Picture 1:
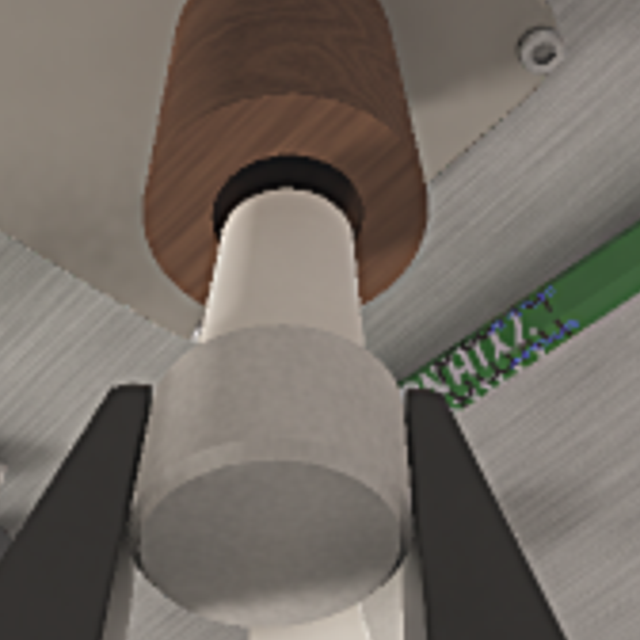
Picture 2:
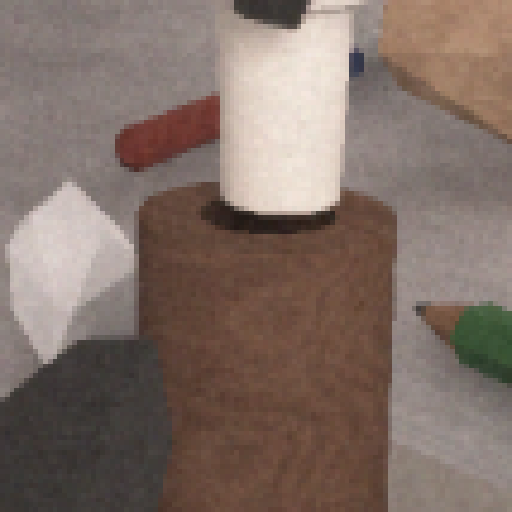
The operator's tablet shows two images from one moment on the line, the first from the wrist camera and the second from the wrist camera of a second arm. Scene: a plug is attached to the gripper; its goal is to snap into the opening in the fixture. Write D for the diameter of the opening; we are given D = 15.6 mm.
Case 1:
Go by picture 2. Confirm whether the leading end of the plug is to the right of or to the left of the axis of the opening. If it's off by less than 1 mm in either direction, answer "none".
right
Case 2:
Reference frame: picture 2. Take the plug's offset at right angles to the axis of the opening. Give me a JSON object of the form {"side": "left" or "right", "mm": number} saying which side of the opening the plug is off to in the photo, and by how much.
{"side": "right", "mm": 1.4}
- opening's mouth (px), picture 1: (288, 217)
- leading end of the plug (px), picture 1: (287, 242)
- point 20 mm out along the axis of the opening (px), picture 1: (291, 354)
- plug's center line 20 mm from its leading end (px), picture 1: (280, 386)
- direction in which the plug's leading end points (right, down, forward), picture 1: [-0.09, -0.51, 0.86]
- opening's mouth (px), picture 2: (267, 214)
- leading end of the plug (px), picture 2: (280, 194)
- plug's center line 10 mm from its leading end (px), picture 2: (282, 108)
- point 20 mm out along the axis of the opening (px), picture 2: (273, 39)
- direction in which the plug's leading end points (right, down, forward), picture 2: [-0.07, 0.97, 0.23]
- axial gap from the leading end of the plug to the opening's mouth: 2.4 mm
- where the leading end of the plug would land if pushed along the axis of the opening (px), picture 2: (279, 215)
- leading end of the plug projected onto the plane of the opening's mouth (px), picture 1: (287, 228)
